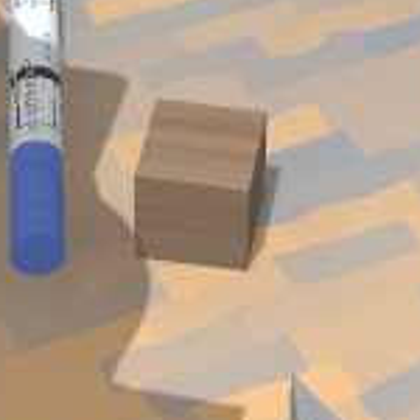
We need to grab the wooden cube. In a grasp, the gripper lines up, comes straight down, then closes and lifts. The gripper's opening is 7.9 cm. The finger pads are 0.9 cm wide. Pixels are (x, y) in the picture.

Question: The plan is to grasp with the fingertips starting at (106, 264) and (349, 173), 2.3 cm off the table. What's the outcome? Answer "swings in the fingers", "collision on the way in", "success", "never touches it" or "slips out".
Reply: slips out
